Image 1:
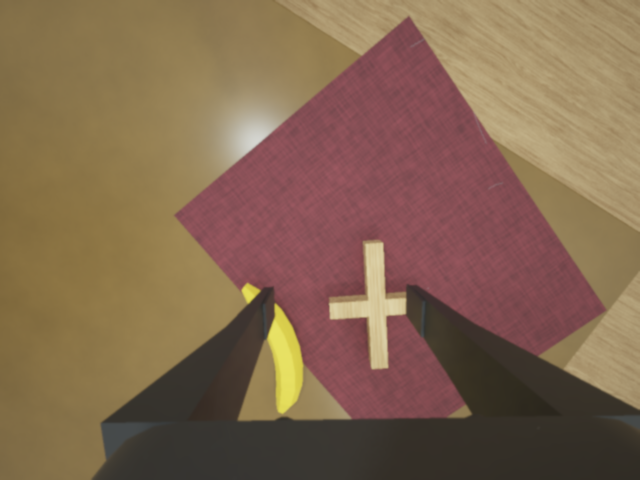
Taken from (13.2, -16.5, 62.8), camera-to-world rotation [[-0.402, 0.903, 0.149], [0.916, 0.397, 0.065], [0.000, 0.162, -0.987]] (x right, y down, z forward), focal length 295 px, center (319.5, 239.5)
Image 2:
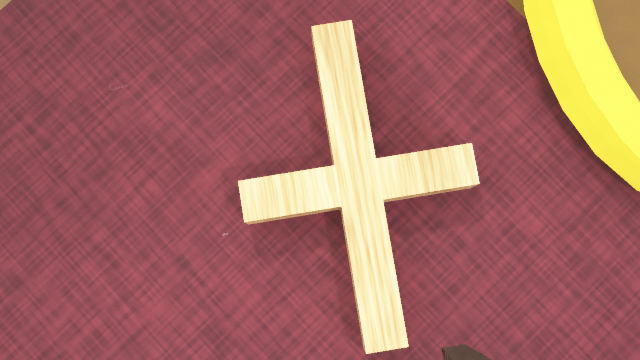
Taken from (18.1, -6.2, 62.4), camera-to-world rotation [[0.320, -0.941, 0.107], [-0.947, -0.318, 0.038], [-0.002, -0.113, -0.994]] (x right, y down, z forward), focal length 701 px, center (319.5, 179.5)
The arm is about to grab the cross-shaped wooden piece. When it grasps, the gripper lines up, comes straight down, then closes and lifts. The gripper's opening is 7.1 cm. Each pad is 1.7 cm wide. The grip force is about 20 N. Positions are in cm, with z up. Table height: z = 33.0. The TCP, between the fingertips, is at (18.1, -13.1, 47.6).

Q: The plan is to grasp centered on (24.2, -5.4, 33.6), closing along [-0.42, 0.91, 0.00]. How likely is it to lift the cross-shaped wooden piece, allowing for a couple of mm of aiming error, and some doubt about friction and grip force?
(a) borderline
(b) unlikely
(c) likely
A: c
